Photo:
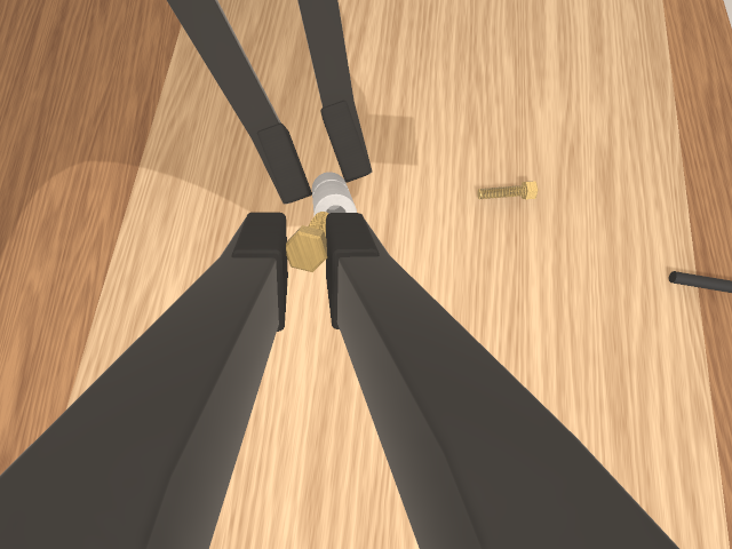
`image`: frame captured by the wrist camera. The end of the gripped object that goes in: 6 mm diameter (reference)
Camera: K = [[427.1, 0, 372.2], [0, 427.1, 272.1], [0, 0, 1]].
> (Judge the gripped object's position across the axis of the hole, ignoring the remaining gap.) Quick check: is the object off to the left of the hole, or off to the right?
It's off to the left.
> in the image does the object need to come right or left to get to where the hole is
right
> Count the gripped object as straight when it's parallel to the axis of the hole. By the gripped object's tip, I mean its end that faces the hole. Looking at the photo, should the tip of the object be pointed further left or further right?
It should be pointed further left.
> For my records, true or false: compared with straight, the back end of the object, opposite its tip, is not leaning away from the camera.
True
